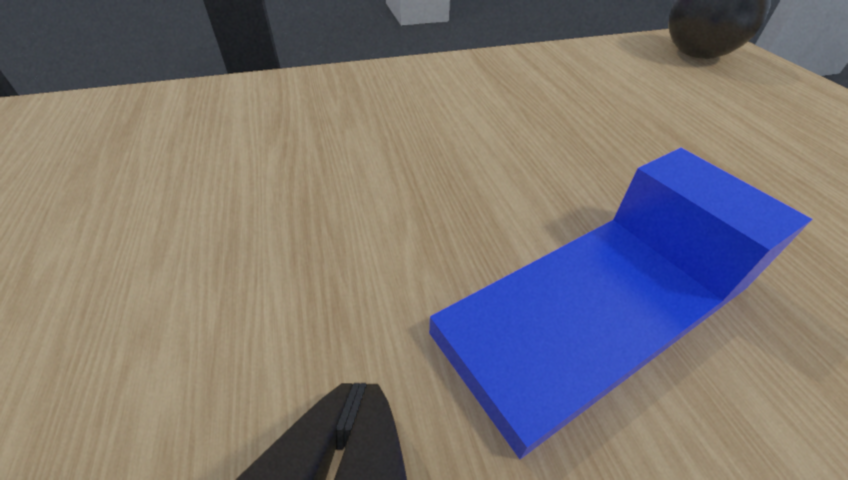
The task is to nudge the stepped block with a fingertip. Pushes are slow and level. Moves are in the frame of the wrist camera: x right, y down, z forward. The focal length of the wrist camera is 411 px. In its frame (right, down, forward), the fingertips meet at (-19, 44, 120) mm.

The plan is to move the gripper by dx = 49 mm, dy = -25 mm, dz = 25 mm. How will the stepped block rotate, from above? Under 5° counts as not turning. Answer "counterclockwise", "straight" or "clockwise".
clockwise

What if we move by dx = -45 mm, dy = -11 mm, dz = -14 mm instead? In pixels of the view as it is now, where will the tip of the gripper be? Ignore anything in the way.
(174, 367)

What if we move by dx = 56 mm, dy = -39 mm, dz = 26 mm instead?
(528, 253)

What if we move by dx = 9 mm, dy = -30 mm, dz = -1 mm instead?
(392, 289)
